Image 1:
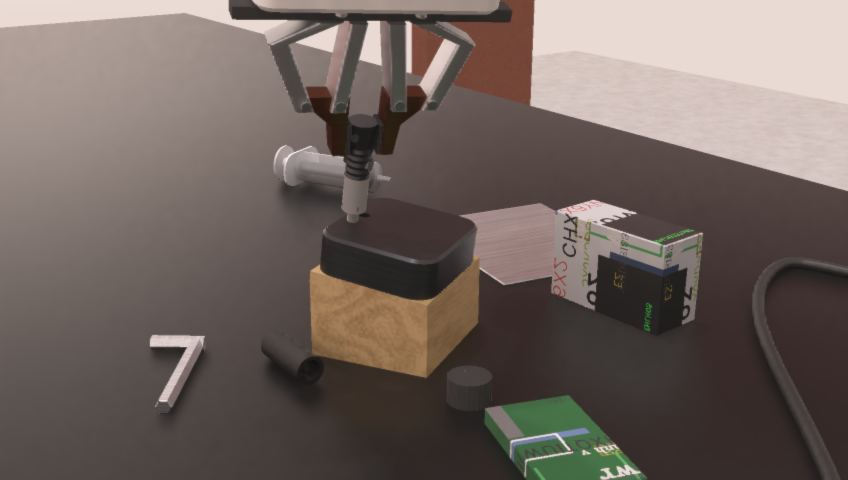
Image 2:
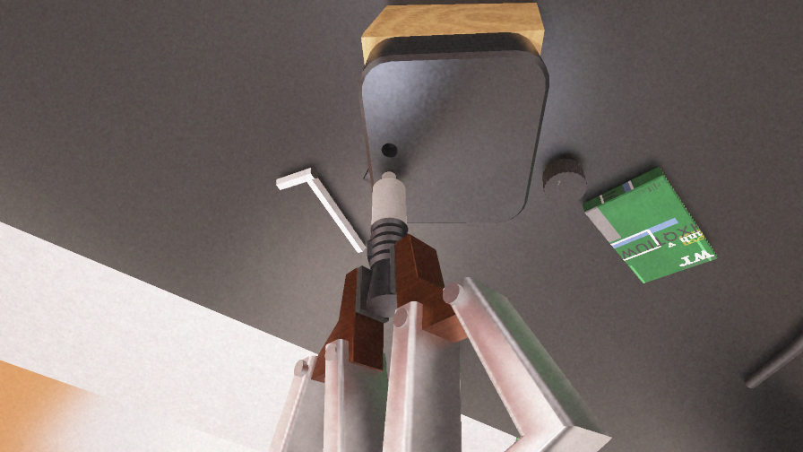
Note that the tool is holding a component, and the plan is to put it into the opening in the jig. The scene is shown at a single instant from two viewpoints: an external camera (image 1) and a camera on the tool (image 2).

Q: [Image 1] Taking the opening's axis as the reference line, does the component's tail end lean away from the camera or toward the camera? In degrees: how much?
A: 10° toward
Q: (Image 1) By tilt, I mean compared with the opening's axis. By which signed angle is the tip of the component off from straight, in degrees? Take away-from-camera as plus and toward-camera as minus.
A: +10°
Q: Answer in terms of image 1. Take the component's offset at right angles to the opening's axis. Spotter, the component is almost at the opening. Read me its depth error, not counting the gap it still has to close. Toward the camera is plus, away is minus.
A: +9.3 mm
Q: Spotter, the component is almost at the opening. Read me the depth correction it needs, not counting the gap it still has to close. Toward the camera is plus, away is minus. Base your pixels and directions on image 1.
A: -9.3 mm
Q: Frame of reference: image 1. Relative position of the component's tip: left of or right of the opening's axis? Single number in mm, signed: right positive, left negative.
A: -5.5
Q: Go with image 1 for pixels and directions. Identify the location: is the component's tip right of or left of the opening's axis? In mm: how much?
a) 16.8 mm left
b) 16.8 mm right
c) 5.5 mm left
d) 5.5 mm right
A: c
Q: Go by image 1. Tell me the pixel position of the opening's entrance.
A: x=364, y=215
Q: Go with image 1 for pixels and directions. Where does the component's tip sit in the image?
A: x=352, y=220
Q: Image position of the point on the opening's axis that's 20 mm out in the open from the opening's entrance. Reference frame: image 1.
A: x=368, y=175
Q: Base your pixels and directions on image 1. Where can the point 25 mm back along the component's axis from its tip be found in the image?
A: x=357, y=173
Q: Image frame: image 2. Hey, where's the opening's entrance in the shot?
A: x=389, y=150
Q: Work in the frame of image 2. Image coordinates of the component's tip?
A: x=389, y=176
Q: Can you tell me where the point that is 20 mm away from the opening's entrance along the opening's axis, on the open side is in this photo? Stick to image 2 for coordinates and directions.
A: x=383, y=184
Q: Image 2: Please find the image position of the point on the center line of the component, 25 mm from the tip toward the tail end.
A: x=389, y=230
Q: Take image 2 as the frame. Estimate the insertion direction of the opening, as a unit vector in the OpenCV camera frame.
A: [0.06, -0.67, 0.74]
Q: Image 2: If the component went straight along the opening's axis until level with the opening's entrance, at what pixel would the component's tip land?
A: x=389, y=176
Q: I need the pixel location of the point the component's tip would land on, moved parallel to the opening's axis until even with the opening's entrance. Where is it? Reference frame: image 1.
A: x=352, y=221
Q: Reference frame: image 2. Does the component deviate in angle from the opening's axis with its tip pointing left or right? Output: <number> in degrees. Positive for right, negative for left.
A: -7
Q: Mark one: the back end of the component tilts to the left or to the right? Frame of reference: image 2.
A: right
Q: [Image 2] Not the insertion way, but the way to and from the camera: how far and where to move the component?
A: 10.7 mm closer to the camera
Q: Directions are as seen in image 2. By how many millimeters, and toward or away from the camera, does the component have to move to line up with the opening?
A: 10.7 mm toward the camera.
